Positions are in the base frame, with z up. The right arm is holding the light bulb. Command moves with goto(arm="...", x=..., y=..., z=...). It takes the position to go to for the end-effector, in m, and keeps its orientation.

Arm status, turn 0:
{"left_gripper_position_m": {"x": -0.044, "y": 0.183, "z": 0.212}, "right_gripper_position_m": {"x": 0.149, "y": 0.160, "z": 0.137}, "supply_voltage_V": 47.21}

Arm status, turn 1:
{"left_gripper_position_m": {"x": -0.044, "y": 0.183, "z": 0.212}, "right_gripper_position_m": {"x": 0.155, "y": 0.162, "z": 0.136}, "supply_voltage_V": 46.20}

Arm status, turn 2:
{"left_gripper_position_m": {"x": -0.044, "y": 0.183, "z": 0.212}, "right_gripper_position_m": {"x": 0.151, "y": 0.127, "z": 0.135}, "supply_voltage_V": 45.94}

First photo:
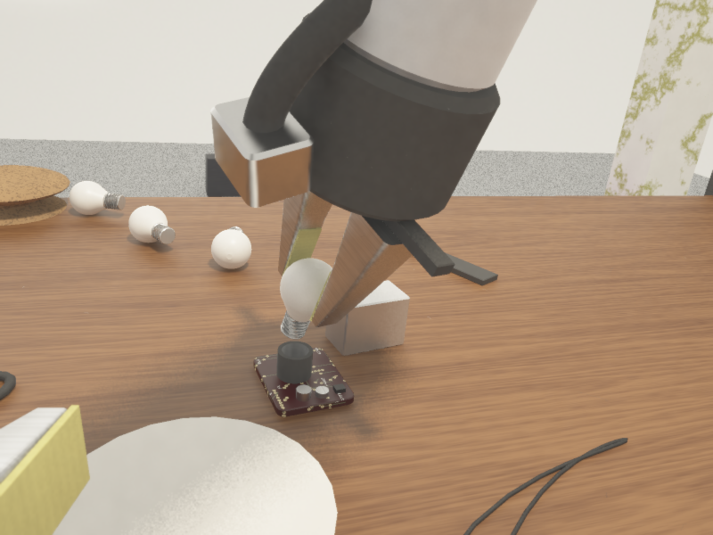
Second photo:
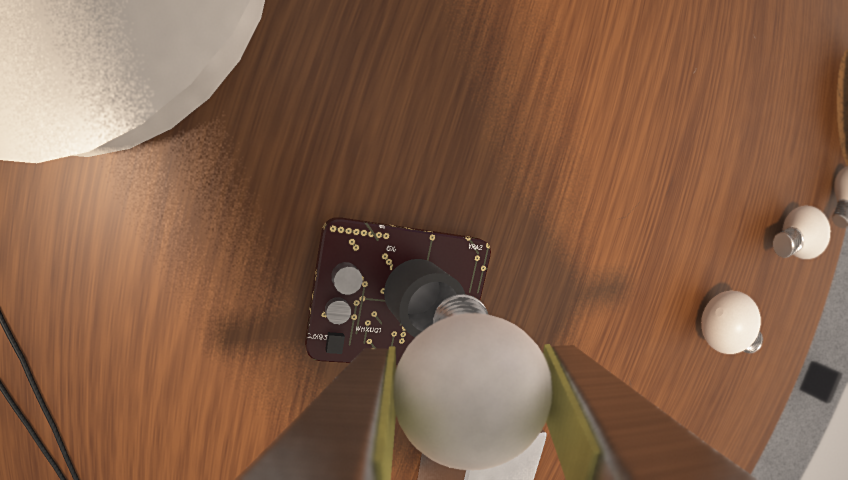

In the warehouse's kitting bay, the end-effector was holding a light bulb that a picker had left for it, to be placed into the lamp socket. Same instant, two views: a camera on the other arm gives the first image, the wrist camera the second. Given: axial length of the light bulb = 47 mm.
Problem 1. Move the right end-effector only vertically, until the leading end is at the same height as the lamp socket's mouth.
goto(arm="right", x=0.151, y=0.127, z=0.124)
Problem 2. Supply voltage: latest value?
45.94 V
